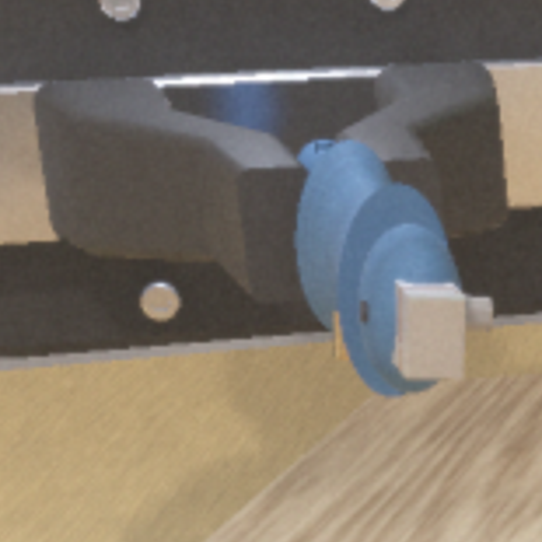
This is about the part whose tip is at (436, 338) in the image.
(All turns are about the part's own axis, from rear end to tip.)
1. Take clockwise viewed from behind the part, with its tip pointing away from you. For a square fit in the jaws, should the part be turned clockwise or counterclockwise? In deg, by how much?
Clockwise, 7°

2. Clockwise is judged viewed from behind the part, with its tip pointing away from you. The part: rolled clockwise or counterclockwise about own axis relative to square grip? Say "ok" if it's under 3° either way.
Counterclockwise

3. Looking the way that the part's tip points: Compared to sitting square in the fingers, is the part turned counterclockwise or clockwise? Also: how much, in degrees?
Counterclockwise, 7°
